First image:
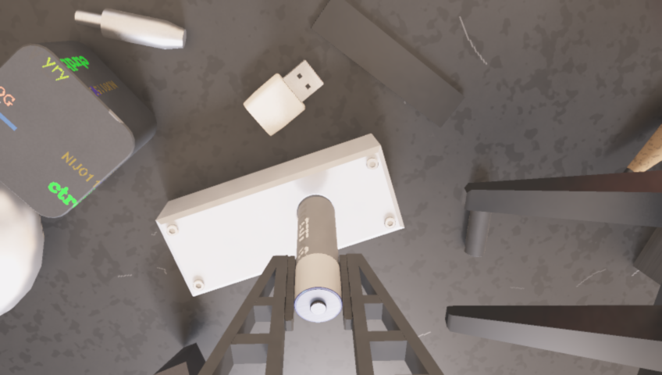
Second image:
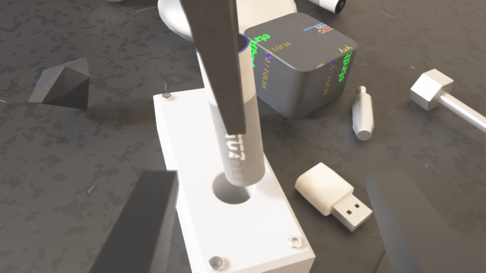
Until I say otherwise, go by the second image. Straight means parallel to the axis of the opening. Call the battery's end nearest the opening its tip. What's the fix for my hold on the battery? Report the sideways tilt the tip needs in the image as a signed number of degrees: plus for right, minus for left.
-12°
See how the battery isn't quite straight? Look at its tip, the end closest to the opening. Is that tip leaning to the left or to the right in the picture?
Right
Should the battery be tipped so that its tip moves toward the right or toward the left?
Its tip should move toward the left.
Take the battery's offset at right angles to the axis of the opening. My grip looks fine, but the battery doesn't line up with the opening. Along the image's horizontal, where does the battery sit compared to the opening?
To the right of it.
